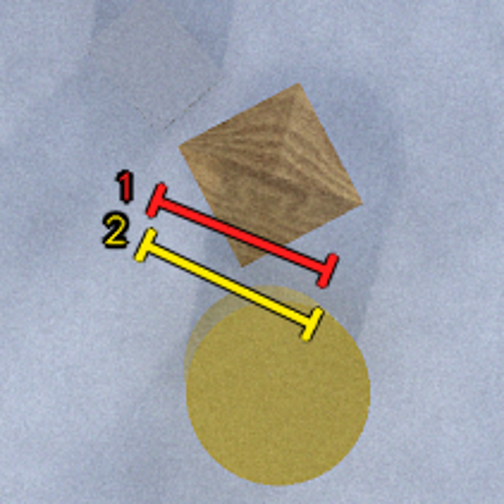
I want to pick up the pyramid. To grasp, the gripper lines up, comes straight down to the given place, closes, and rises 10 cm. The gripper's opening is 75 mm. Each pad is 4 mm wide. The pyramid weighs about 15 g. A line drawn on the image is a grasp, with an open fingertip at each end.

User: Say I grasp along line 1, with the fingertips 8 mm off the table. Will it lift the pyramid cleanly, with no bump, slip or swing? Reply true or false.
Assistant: false
